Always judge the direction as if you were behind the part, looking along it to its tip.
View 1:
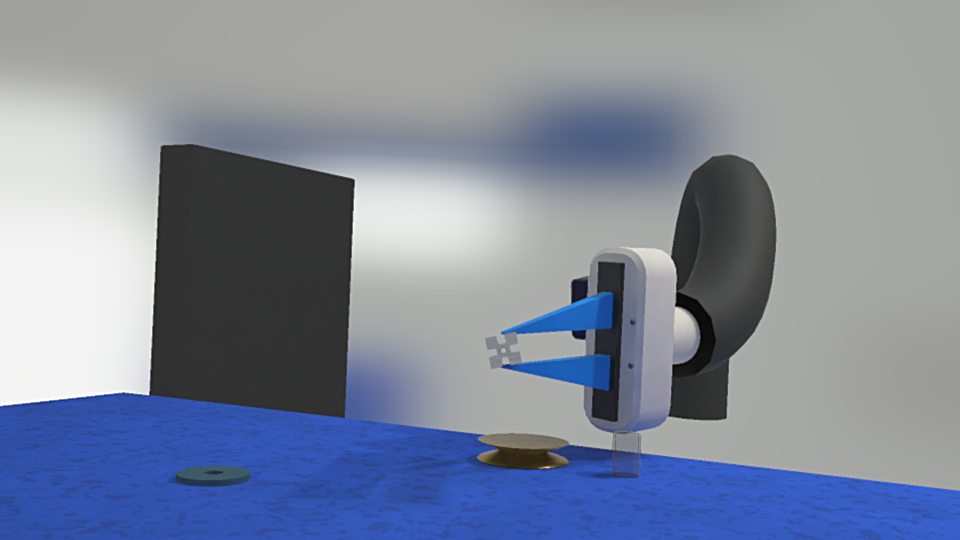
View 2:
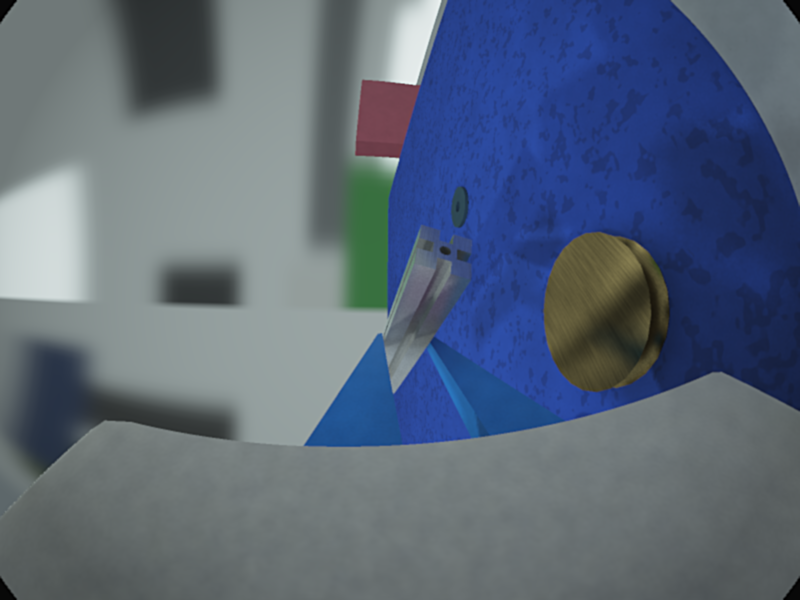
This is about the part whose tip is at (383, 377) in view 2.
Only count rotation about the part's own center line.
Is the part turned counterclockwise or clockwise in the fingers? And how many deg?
clockwise, 13.7 deg
